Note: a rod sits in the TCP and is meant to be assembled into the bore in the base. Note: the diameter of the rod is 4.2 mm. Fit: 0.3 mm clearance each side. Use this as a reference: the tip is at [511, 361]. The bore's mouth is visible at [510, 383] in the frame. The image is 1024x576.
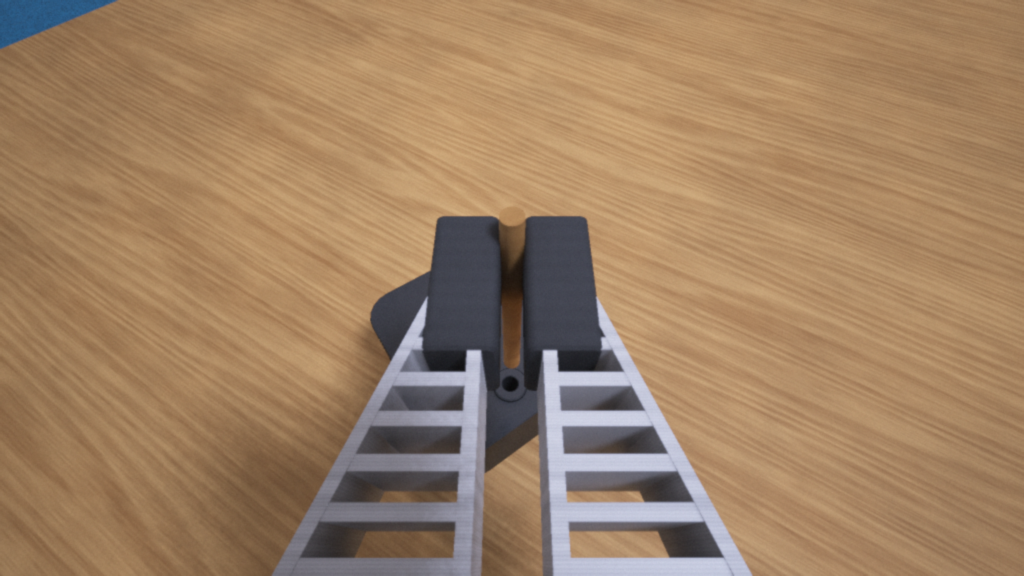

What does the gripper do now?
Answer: It's lined up and straight, so push it straight in.
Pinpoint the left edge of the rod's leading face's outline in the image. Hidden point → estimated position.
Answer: [503, 360]
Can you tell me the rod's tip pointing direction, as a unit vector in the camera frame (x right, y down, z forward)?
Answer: [0.00, 0.56, 0.83]
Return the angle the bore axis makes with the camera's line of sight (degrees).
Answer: 20 deg
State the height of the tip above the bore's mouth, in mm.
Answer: 16.7 mm
